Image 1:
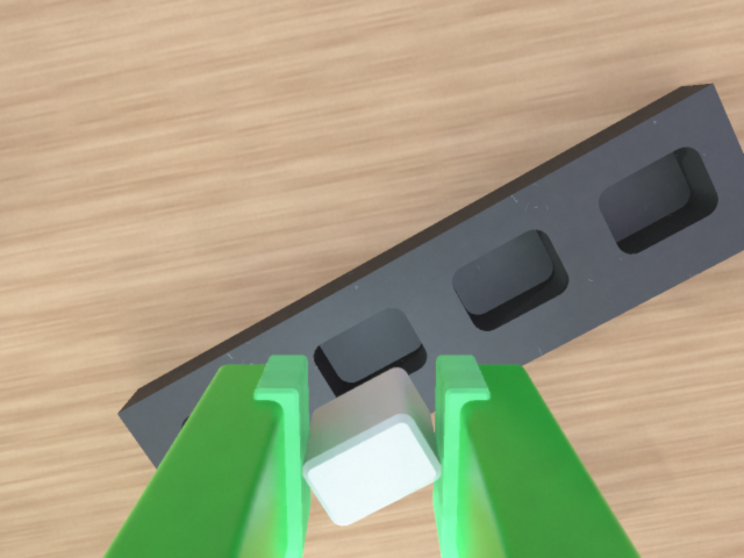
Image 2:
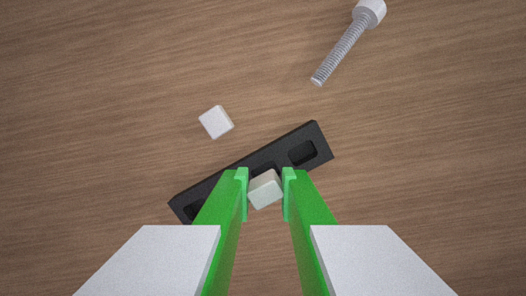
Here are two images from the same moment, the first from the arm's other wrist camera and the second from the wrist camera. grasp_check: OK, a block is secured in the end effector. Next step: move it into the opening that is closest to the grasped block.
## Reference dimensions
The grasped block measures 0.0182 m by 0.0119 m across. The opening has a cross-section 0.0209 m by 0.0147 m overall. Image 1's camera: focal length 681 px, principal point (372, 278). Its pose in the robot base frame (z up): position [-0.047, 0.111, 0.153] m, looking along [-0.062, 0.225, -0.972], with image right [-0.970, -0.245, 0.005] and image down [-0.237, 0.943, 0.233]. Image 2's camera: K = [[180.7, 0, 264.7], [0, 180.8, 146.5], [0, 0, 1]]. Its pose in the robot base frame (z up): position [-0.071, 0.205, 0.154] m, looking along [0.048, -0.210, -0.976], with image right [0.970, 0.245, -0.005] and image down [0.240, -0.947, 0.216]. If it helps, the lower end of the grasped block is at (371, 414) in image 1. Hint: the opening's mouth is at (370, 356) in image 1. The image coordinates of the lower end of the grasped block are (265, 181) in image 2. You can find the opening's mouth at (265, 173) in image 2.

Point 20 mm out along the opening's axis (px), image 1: (370, 396)
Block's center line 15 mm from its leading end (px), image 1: (371, 457)
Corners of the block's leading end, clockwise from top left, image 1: (316, 412), (398, 368), (426, 416), (345, 458)
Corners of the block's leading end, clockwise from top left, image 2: (250, 181), (272, 169), (280, 182), (258, 193)
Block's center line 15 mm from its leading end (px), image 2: (265, 192)
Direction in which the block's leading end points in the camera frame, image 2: [0.00, -0.21, 0.98]
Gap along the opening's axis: 21.8 mm
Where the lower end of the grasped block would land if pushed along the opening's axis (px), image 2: (265, 170)
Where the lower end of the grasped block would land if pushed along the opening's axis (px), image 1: (371, 368)
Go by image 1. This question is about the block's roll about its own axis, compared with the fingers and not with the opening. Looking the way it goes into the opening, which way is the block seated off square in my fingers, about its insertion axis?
Counterclockwise
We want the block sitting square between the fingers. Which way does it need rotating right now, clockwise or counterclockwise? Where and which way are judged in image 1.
It needs rotating clockwise, by 30°.
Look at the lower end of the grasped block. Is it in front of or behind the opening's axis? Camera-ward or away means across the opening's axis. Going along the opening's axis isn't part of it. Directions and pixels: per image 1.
Behind
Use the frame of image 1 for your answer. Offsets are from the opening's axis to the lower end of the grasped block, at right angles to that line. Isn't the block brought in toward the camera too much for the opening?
No
